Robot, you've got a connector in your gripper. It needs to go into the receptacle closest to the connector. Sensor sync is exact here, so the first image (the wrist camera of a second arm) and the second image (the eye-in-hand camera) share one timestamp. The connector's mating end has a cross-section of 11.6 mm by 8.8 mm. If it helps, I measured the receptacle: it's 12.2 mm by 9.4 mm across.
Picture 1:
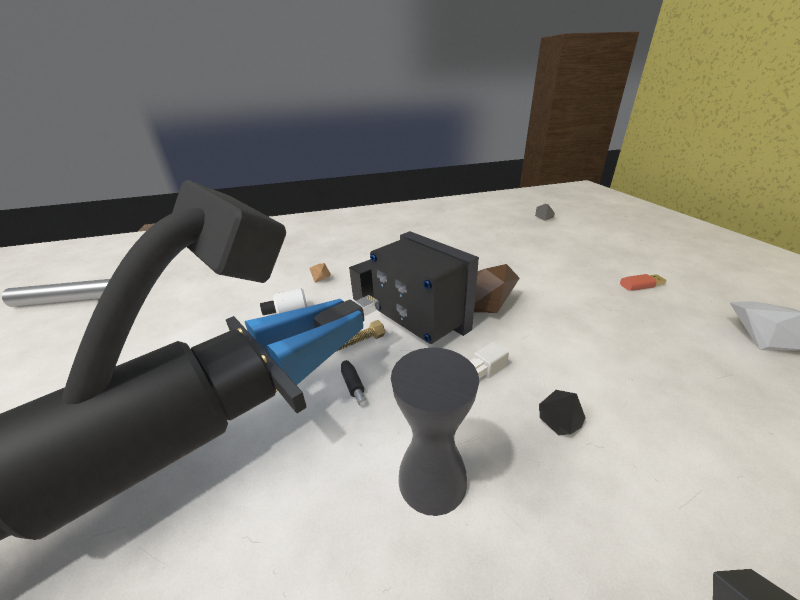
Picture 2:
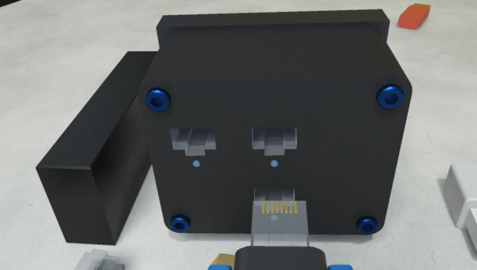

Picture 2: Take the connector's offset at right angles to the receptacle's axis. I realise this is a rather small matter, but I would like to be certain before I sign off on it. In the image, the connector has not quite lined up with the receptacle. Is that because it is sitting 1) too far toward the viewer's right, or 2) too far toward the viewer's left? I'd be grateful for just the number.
1
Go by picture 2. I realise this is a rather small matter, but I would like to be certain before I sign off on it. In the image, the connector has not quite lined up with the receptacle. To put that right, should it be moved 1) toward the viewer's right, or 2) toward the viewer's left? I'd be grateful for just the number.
2
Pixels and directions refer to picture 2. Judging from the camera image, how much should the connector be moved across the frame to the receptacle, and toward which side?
1 mm toward the left
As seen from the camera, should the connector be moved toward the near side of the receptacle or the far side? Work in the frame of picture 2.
near
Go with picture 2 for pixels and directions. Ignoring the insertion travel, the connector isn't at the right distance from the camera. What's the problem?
It's too far from the camera.
